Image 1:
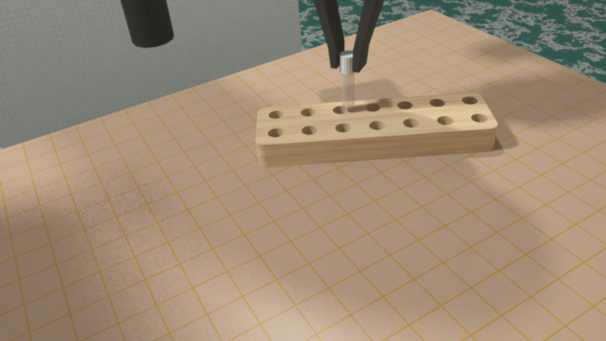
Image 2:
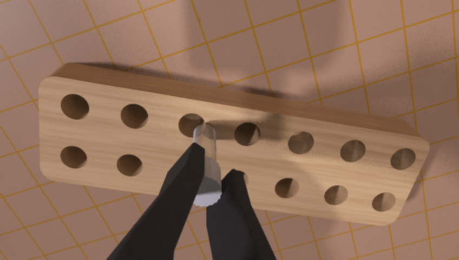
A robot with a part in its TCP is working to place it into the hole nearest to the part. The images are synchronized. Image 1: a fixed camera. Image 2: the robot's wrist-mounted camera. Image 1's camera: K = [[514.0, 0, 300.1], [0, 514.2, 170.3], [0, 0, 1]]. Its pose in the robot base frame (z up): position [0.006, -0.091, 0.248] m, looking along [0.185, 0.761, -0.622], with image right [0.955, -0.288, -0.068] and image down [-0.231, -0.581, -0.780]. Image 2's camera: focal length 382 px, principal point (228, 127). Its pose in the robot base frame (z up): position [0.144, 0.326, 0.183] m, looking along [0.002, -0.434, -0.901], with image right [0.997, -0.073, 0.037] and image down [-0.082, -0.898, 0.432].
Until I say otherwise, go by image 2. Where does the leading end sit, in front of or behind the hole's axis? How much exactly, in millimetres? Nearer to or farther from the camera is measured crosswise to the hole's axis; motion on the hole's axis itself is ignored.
1.7 mm behind
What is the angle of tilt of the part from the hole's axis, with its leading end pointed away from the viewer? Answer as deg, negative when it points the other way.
0
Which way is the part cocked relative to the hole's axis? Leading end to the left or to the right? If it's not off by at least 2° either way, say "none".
none
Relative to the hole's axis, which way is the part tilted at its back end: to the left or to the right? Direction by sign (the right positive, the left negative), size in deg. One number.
+1
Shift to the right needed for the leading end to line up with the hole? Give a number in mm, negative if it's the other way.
-6.2
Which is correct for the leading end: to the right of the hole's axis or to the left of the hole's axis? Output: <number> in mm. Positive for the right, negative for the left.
+6.2
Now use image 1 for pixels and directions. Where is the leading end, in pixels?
(348, 106)
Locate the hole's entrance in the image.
(340, 109)
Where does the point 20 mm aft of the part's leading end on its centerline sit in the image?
(348, 84)
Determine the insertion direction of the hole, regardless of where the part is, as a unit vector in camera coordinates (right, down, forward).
[0.07, 0.78, 0.62]
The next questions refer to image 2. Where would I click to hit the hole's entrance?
(191, 125)
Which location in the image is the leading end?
(204, 133)
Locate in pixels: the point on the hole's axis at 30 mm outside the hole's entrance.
(188, 158)
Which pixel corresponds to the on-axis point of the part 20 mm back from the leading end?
(204, 154)
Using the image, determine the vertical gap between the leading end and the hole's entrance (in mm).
3.6
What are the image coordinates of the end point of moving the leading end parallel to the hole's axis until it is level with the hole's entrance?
(204, 129)
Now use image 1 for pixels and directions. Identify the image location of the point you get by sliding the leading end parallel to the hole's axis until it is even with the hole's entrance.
(348, 110)
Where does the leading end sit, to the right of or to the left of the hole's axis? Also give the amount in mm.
6.4 mm right
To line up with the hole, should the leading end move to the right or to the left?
left
